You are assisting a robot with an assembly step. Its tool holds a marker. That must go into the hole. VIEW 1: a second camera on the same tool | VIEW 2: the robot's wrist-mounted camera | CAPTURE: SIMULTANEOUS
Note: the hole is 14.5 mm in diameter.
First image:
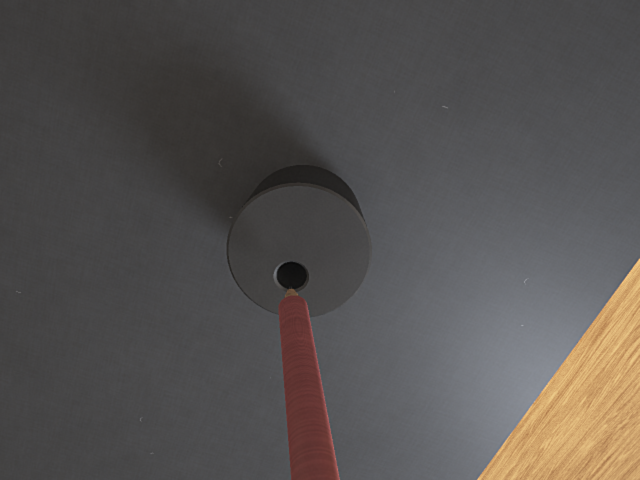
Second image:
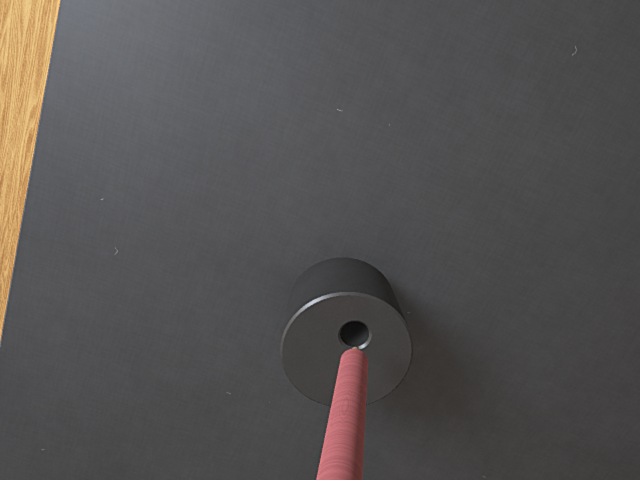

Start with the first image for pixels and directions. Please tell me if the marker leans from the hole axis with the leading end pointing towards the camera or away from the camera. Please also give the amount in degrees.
6° towards
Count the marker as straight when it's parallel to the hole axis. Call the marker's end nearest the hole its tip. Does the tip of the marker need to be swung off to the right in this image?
Yes.
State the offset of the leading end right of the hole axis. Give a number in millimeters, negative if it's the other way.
0.3
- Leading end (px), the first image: (290, 287)
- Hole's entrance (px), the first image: (291, 276)
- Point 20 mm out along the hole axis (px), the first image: (287, 297)
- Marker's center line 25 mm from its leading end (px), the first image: (295, 323)
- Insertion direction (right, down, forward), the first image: [0.00, -0.34, 0.94]
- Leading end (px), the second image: (356, 347)
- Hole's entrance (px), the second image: (354, 335)
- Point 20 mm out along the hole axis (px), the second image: (358, 359)
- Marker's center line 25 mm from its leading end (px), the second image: (352, 373)
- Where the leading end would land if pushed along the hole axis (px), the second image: (354, 335)
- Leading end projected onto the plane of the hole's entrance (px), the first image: (292, 277)
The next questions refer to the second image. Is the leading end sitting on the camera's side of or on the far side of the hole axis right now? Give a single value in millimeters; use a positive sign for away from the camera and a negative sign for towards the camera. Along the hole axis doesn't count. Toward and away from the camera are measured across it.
-0.2
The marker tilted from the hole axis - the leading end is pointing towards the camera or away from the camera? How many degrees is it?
9° away
